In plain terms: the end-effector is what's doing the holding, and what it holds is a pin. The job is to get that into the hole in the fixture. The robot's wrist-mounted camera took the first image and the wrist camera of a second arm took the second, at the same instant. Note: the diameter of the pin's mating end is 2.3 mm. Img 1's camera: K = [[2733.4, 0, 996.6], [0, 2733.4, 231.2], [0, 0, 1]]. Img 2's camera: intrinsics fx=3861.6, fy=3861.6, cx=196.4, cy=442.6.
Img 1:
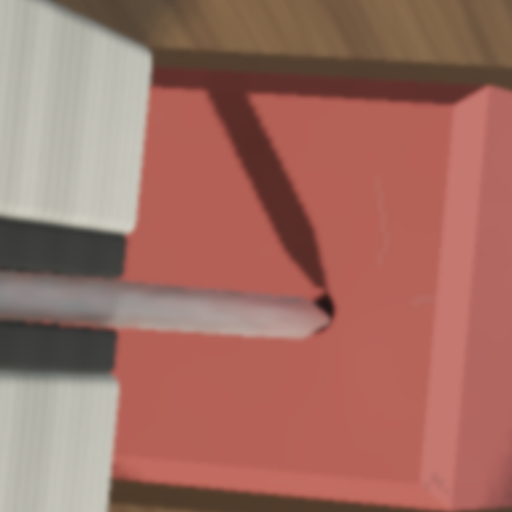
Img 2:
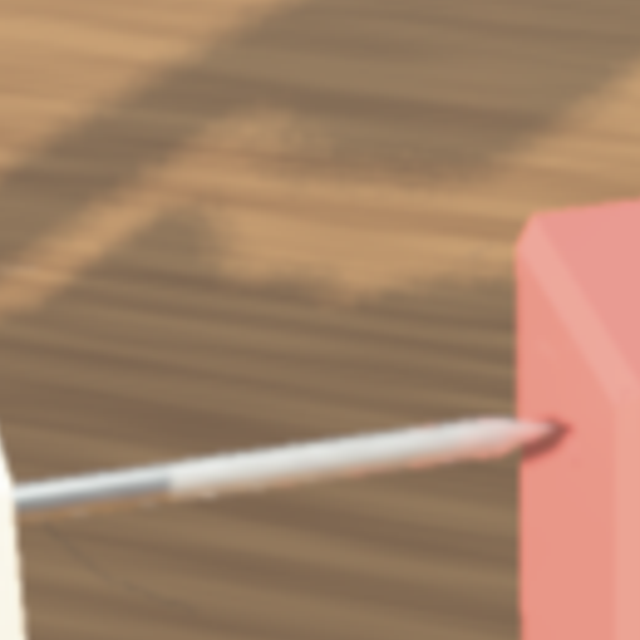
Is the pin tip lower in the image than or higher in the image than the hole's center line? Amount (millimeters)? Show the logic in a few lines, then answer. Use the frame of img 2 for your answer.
Tip at (552, 428), hole at (572, 444)
Gap along the axis ≈ 1.3 mm
Pushed straight in, it lands at (574, 425)
Its miss has a component of 19.2 px toward the top of the picture
Scale that way ≈ 16.69 px/mm
Offset = 19.2 / 16.69 = 1.2 mm
Answer: Higher, 1.2 mm

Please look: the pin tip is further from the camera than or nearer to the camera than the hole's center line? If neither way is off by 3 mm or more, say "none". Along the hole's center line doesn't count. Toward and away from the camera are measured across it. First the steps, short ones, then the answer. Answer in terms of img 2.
Img 2: tip at (552, 428), hole at (572, 444)
Img 1: tip at (327, 319), hole at (314, 310)
Let g be the gap along the axis, d the offset away from img 2's camera, and s the offset downward in img 2
s ≈ -1.1 mm
In img 2 it looks 1.0 mm out along the axis: 0.97 g + 0.23 d = 1.0
In img 1 it looks 0.4 mm across the axis (down is positive): -0.86 d + 0.51 s = 0.4
Solving: g = 1.3 mm, d = -1.1 mm
Answer: none
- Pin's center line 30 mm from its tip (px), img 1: (16, 295)
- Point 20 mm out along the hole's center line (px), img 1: (122, 294)
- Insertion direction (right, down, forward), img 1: [0.23, 0.07, 0.97]
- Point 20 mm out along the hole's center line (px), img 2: (246, 491)
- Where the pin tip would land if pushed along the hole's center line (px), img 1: (339, 320)

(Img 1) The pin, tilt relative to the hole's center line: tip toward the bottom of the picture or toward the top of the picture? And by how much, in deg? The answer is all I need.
0°
